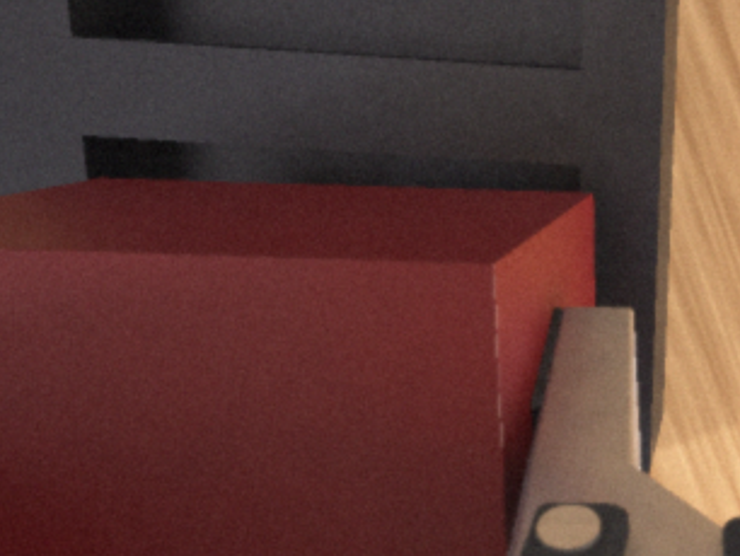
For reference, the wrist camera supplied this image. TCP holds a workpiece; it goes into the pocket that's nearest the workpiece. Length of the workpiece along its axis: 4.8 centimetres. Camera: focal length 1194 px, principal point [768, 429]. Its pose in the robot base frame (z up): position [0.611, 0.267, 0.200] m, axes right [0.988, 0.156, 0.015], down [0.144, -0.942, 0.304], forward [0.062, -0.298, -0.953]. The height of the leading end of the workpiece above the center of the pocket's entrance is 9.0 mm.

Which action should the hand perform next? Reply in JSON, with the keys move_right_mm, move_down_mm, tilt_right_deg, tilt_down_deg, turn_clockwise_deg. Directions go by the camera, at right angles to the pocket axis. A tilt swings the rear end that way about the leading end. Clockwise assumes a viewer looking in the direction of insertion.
{"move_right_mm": -4.9, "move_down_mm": -1.7, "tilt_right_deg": 2, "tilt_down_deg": 0, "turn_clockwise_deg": 2}
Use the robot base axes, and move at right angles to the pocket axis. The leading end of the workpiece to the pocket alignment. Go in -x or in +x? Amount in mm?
5.1 mm -x
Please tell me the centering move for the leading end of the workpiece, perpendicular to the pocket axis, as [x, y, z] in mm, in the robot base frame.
[-5.1, 0.9, 0.0]
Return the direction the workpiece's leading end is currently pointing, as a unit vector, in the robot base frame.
[0.03, 0.00, -1.00]
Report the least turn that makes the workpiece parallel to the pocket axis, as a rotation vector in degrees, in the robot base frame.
[0, 2, 0]
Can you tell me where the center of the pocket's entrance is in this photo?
[340, 313]
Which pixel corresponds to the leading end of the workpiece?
[358, 343]
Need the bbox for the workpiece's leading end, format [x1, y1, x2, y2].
[100, 177, 597, 496]
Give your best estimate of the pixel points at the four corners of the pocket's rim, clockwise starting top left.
[81, 134], [580, 165], [576, 476], [116, 451]
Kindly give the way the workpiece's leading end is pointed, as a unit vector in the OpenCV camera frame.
[0.01, -0.30, 0.95]
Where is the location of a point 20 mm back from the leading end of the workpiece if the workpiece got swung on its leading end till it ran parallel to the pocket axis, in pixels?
[297, 389]
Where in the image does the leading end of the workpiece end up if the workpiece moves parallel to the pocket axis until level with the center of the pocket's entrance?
[380, 326]
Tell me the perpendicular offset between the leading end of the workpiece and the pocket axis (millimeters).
5.1
